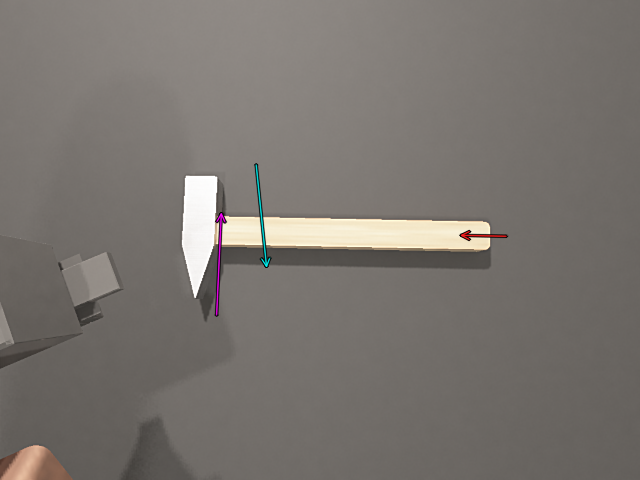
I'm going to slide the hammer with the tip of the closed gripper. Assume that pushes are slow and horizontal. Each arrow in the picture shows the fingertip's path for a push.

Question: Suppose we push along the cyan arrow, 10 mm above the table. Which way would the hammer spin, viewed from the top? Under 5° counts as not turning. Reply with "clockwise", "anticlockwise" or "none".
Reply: clockwise

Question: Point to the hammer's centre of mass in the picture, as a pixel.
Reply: [222, 228]
